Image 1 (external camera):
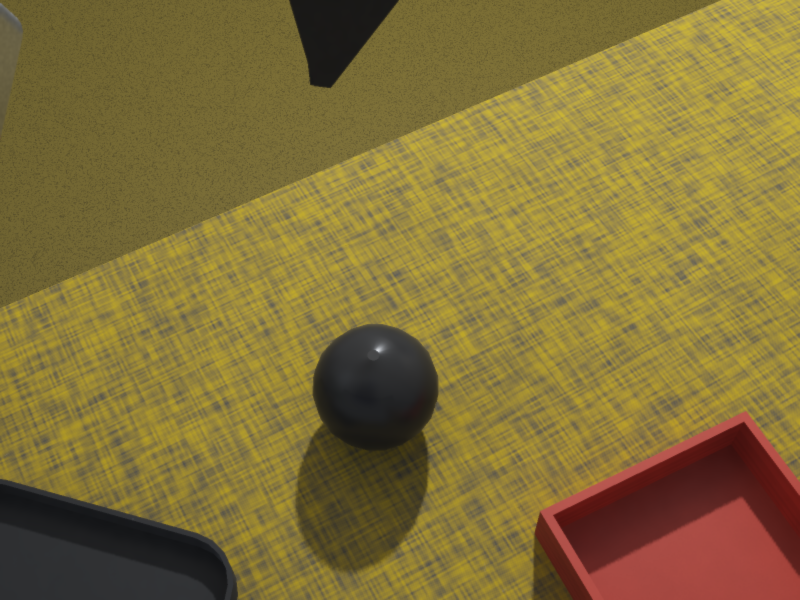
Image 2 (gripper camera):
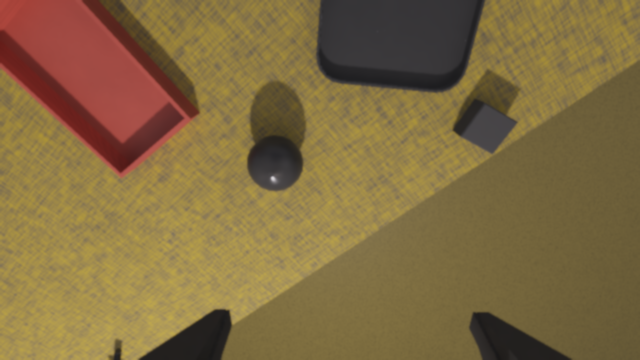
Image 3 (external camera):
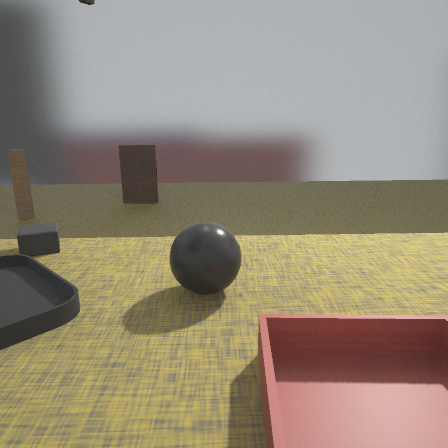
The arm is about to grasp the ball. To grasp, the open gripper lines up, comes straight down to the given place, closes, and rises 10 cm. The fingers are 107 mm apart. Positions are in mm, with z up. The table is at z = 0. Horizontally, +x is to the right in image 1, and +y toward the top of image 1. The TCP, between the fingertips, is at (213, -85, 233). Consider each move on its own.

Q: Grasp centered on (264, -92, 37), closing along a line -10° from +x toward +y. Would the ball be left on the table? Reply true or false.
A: false

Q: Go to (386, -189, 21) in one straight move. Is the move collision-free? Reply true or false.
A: true

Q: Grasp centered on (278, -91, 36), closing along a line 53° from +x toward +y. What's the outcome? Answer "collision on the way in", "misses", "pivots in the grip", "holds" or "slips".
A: holds

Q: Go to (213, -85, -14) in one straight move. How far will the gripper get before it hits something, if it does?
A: About 177 mm

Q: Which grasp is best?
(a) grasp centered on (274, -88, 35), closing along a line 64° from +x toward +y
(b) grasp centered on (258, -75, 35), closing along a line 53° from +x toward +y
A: (a)

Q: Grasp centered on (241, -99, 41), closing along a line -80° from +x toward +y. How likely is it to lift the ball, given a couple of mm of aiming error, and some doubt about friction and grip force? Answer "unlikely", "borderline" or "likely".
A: unlikely

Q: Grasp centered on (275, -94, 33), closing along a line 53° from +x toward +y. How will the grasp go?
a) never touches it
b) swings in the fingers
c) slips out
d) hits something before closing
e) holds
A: e

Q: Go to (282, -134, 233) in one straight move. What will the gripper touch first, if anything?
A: Nothing
